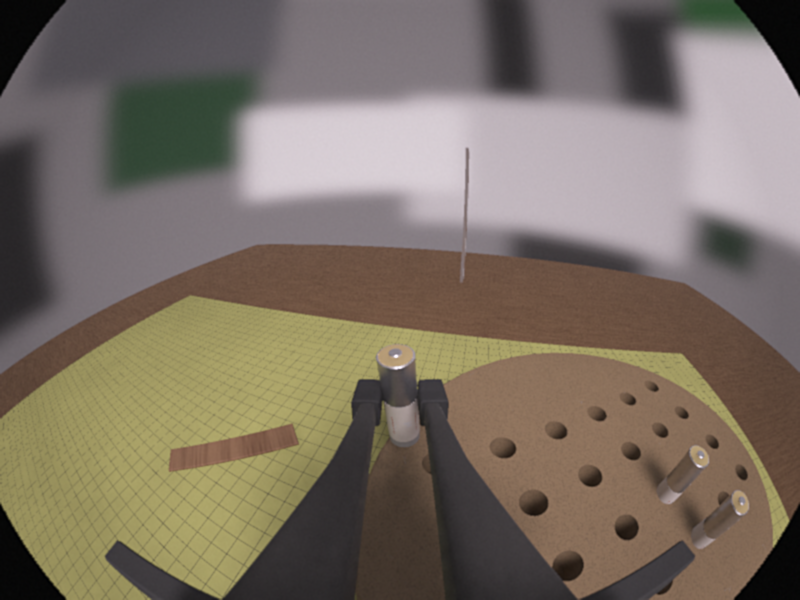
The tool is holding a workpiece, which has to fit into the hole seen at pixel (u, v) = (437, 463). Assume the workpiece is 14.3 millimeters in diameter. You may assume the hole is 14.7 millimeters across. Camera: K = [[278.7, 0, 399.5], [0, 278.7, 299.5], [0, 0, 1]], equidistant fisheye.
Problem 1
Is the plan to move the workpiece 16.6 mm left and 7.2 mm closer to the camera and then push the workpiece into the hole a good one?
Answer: No. That move goes the wrong way. Tilt the workpiece's back end 4° right and 4° farther from the camera, pivoting on its lower end. Shift the workpiece 16.6 mm right and 7.2 mm closer to the camera. Then slide it straight in.
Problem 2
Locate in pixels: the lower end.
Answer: (404, 435)
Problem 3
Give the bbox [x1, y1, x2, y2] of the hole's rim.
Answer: [422, 451, 452, 475]
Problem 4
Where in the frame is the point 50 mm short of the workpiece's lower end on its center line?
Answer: (395, 354)
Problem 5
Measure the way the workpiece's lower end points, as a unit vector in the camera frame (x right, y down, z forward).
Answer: [0.08, 0.89, 0.45]
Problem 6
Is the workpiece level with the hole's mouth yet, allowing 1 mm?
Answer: no
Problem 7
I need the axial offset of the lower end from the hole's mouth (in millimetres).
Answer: 11.7 mm
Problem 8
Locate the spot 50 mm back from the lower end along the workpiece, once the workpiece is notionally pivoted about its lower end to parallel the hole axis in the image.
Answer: (406, 349)
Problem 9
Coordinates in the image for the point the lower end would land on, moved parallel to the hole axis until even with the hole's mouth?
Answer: (404, 449)
